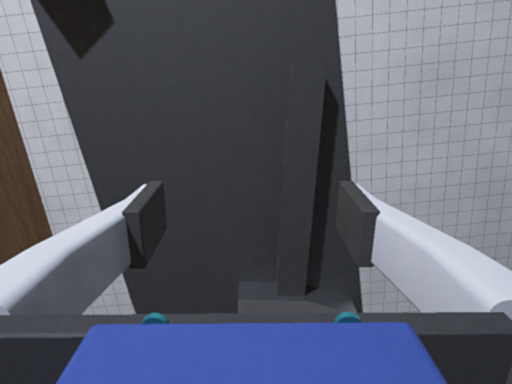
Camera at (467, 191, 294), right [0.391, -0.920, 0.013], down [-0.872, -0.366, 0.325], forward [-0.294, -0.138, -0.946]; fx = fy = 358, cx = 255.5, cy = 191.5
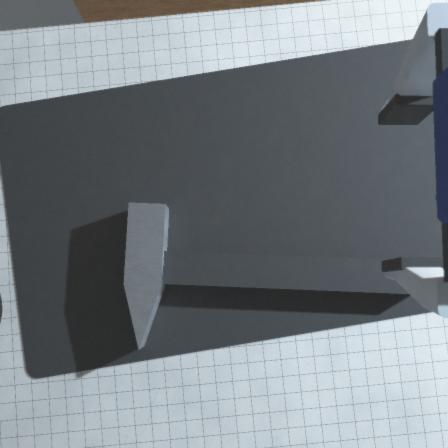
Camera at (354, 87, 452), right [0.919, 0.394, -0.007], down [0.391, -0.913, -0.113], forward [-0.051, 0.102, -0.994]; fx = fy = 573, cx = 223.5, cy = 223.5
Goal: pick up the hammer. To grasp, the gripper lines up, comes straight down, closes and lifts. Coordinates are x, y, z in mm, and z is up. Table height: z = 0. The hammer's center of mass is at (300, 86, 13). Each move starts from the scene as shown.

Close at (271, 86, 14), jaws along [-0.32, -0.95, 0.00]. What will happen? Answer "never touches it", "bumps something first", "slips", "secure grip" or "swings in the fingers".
bumps something first

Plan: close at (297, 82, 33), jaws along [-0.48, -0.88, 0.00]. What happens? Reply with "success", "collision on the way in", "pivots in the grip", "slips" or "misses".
misses
